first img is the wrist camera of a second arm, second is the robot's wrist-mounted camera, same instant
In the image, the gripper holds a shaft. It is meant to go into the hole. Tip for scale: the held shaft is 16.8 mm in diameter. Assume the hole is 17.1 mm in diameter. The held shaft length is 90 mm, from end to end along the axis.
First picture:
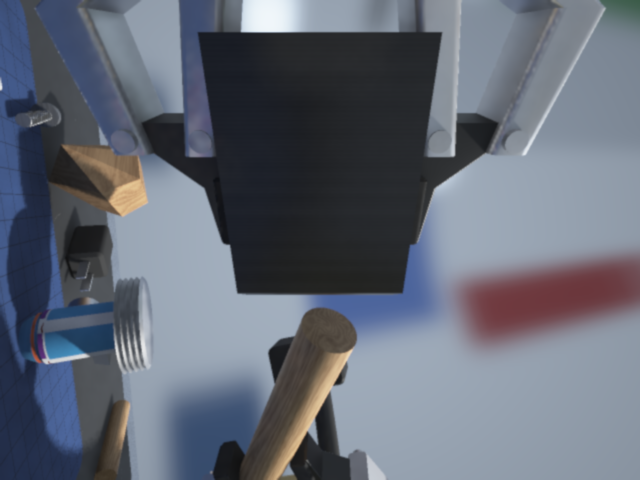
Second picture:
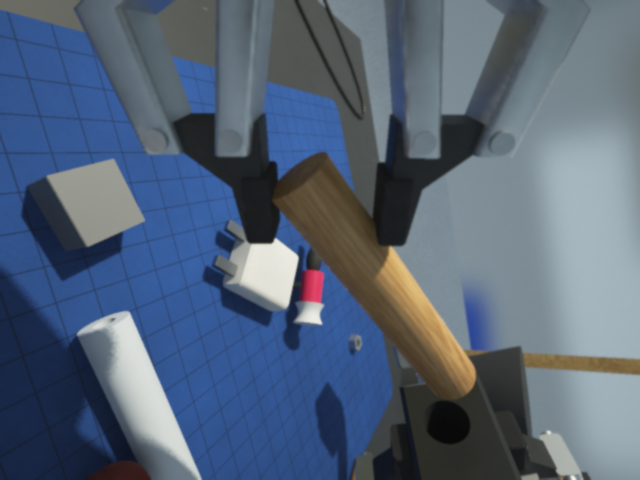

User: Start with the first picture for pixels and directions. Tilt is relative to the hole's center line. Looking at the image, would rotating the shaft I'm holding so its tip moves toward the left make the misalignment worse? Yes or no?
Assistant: No
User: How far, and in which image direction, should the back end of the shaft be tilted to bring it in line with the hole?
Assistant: 18° to the right
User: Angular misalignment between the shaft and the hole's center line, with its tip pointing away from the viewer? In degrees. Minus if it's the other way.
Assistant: -2
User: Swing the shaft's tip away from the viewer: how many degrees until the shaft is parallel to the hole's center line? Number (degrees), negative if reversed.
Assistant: 2
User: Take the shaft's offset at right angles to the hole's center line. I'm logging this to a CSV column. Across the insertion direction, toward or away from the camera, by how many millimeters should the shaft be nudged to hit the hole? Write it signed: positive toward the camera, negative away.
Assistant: -1.3
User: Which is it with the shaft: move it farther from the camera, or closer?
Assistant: Move it farther from the camera, 1.3 mm.
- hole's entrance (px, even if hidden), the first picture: [314, 252]
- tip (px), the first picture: [329, 329]
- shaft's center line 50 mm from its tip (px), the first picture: [283, 423]
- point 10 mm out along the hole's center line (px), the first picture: [314, 284]
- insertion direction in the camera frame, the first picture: [0.00, -0.87, -0.49]
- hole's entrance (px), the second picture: [446, 421]
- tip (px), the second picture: [450, 375]
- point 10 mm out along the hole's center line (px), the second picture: [443, 405]
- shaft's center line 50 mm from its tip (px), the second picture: [380, 284]
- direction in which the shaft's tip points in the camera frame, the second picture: [0.56, 0.69, 0.45]
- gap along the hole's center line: 24.6 mm
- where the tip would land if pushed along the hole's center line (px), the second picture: [456, 416]
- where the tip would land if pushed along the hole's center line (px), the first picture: [330, 255]
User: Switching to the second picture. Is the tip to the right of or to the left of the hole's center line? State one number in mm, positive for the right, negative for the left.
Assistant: 4.0
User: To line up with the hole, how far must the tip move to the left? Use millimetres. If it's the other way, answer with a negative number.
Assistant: 4.0
